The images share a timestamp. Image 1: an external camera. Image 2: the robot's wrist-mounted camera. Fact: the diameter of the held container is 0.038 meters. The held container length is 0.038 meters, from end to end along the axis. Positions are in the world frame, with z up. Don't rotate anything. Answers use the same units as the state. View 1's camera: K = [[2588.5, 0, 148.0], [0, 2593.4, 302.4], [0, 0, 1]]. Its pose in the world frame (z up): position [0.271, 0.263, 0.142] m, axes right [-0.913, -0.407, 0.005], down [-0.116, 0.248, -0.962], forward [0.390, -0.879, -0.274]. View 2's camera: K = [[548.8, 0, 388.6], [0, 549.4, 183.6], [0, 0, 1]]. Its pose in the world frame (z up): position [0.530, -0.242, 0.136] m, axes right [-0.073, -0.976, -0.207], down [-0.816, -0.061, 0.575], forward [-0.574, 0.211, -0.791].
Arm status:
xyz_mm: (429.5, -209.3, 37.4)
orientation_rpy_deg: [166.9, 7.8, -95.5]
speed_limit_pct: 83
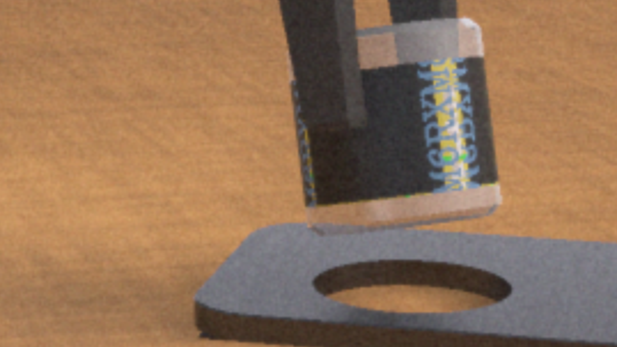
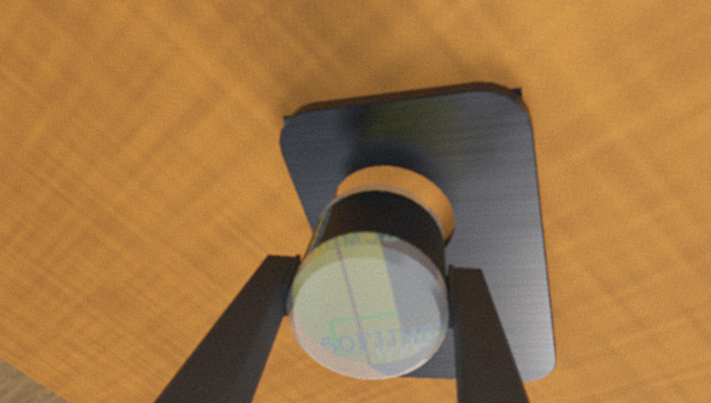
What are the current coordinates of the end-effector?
(429.5, -209.3, 37.4)
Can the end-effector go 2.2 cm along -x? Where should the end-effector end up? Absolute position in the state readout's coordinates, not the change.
(407.5, -209.3, 37.4)
